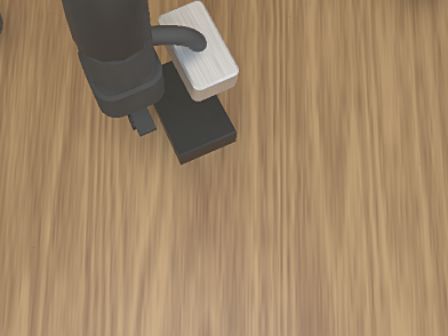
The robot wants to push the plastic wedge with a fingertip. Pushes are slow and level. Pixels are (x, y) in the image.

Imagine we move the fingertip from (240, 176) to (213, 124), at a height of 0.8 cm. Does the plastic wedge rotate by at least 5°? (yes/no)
yes
